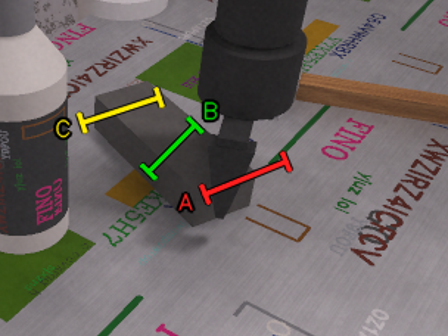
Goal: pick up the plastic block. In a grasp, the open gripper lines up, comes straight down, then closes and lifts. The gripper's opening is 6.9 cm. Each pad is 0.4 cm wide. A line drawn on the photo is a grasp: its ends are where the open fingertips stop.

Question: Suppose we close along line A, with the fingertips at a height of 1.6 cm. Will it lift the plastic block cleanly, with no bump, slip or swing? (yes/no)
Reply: no
